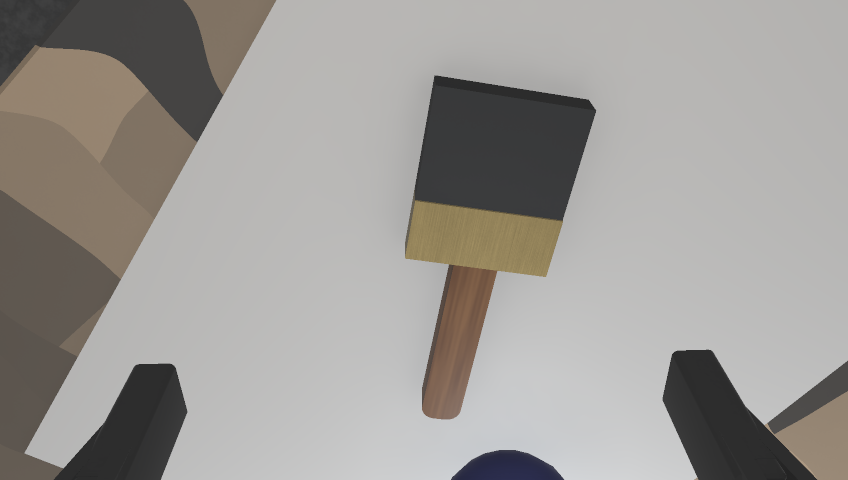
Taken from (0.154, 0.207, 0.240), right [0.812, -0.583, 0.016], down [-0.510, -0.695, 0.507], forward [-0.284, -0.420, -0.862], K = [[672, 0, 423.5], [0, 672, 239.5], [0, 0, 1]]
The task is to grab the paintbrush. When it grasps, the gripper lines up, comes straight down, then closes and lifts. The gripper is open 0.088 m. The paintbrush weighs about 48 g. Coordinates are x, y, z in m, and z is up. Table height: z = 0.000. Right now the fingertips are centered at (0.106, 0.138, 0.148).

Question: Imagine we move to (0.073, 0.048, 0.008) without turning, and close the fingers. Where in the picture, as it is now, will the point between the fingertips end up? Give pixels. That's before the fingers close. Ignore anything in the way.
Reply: (477, 319)

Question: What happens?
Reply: It's held firmly, and lifts cleanly.
